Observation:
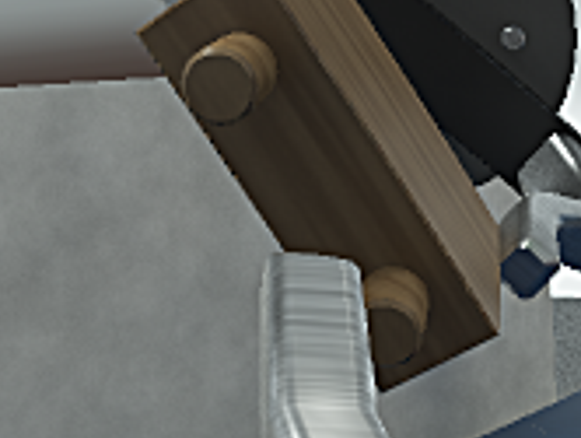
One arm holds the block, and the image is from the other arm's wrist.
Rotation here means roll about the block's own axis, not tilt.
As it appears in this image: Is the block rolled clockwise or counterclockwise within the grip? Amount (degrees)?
clockwise, 18°

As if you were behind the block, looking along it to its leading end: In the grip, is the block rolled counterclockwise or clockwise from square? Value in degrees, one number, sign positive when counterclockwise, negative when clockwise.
18
